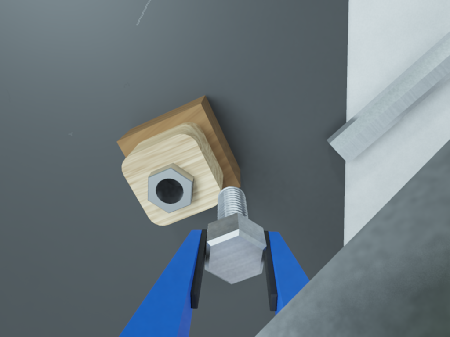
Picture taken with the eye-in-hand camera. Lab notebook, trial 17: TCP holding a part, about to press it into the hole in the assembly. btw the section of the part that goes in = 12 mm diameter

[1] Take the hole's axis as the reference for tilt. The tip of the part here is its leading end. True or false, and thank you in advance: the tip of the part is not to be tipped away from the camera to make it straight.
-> False

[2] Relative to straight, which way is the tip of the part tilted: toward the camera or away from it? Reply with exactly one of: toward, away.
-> toward

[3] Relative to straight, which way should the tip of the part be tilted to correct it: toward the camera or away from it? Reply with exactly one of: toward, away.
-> away

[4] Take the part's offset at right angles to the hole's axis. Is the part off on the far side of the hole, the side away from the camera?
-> No

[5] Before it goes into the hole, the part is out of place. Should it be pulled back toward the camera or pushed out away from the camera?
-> Pushed out

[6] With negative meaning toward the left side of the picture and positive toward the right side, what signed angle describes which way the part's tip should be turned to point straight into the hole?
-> +3°

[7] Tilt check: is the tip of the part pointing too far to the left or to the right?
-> left

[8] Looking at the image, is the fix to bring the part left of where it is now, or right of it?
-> The fix is to bring it left.

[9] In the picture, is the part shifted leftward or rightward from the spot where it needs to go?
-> It's shifted rightward.

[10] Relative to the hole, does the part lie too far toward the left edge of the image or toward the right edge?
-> It lies too far toward the right edge.
